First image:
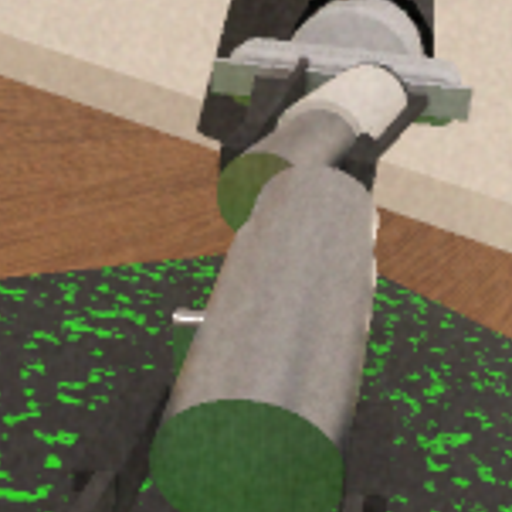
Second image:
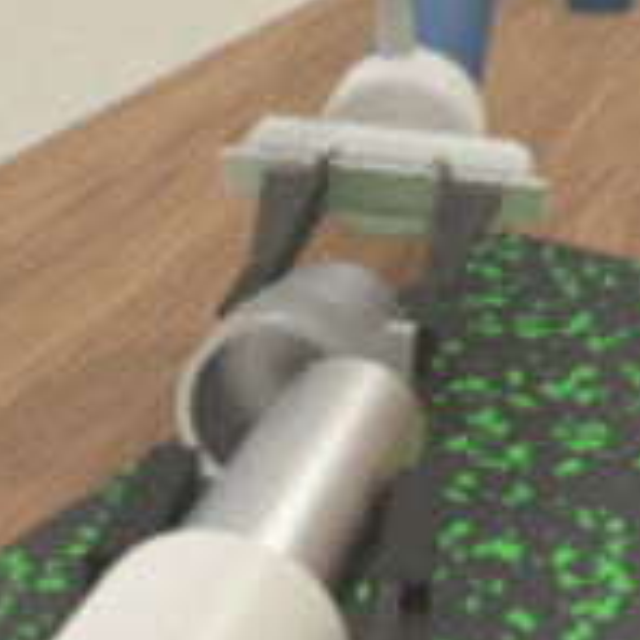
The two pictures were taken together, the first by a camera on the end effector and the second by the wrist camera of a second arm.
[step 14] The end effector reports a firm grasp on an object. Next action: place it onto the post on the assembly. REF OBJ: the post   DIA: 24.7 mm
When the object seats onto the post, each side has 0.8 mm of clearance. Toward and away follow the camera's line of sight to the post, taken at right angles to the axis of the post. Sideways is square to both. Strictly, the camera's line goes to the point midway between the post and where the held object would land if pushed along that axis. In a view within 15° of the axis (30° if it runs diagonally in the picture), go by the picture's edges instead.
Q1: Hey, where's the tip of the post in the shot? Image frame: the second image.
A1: x=350, y=427
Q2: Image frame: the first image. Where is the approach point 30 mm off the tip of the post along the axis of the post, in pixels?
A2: x=219, y=237
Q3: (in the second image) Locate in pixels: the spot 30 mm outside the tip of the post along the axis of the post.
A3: x=394, y=352
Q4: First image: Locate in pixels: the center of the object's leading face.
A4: x=316, y=217
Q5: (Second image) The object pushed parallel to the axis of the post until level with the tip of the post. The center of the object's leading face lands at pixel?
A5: x=258, y=418
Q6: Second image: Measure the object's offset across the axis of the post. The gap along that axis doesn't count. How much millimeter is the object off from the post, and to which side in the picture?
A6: 13.3 mm to the left
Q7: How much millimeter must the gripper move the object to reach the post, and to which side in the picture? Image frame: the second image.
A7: 13.3 mm to the right
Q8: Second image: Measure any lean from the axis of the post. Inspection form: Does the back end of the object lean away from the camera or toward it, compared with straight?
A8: The back end leans 16.8° away from the camera.
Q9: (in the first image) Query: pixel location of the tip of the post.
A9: x=263, y=198
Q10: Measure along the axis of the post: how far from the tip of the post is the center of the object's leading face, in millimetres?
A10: 4.5 mm
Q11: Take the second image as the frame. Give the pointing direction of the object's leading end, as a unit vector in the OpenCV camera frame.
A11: [0.07, 0.01, -1.00]
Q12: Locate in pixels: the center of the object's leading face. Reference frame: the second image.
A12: x=268, y=406
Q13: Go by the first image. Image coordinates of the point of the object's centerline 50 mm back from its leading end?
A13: x=279, y=355
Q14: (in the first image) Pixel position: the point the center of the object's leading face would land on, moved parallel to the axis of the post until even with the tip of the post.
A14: x=321, y=211
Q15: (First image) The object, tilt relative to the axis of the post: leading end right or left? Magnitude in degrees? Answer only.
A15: left, 5.5°
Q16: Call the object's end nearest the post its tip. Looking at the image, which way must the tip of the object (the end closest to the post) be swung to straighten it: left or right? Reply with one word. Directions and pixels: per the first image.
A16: right
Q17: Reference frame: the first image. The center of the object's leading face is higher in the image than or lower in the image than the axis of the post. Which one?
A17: lower
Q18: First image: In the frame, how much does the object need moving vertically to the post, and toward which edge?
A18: 2.9 mm, toward the top edge
